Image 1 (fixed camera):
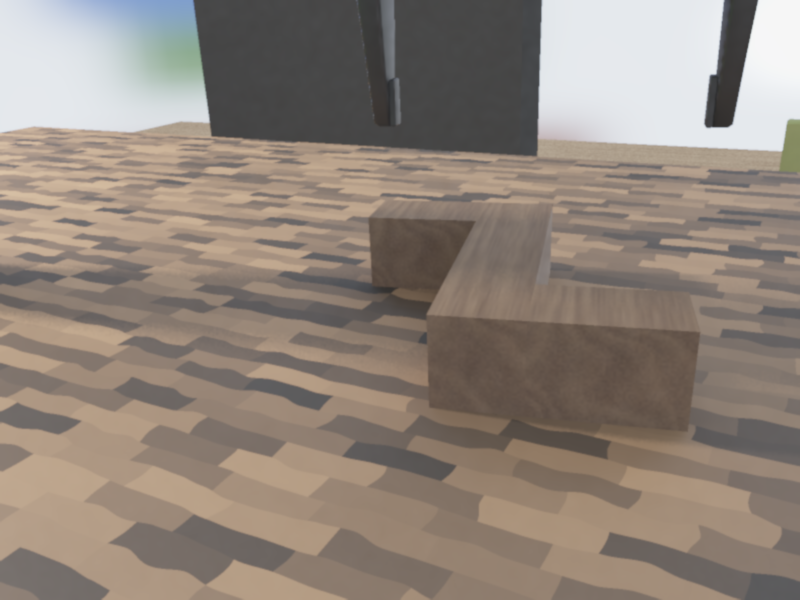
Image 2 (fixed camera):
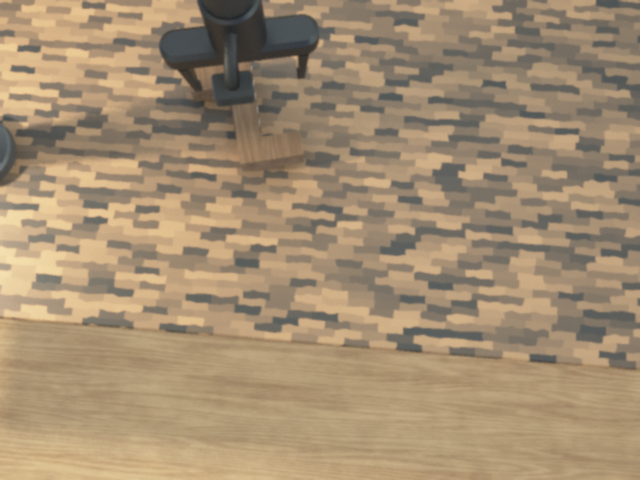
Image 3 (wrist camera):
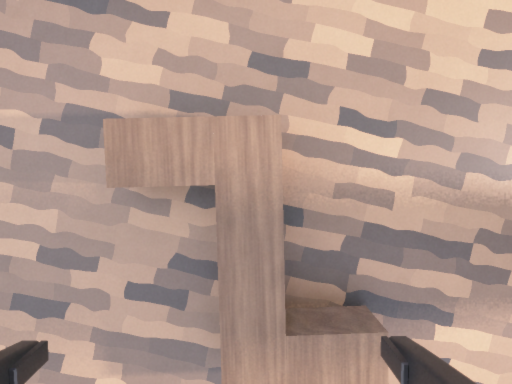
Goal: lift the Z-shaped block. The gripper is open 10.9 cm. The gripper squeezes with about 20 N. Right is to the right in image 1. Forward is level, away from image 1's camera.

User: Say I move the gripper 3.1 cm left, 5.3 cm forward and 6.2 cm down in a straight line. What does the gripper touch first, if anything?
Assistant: Nothing
